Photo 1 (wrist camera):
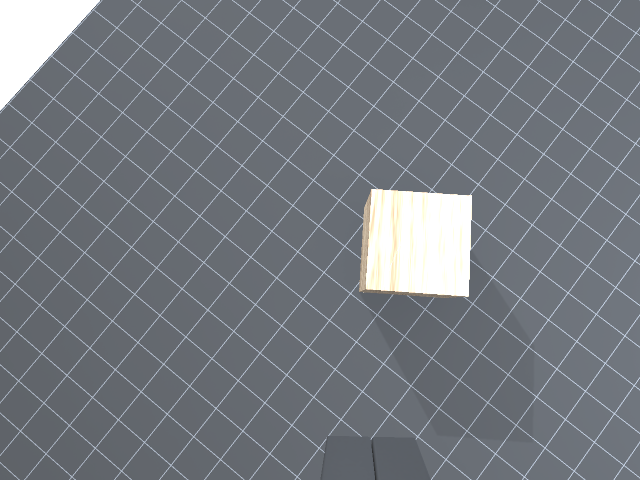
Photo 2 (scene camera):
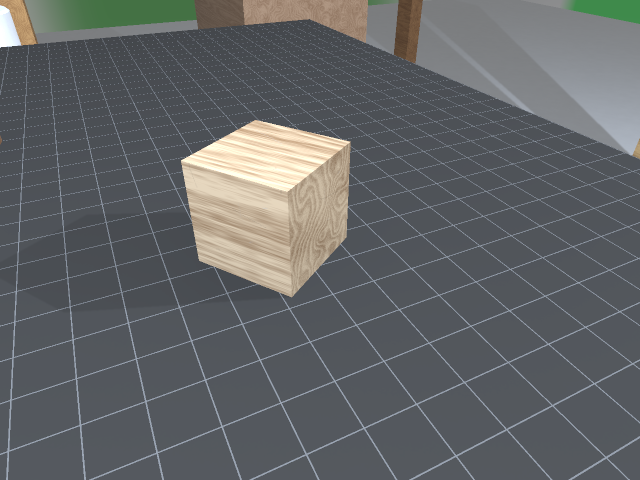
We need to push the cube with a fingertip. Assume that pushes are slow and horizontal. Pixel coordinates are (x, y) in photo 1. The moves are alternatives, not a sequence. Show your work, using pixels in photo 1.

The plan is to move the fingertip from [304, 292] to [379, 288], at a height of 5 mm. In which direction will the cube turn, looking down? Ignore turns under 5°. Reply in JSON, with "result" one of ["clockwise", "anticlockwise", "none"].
Center of mass: [411, 247]
Looking along the push, its line passes 19 mm right of the center of mass.
Pushing on the right turns it counterclockwise.
Answer: {"result": "anticlockwise"}

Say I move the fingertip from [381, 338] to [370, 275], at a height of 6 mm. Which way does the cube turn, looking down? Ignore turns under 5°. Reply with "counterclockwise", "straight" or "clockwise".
Center of mass: [411, 247]
Looking along the push, its line passes 20 mm left of the center of mass.
Pushing on the left turns it clockwise.
Answer: clockwise
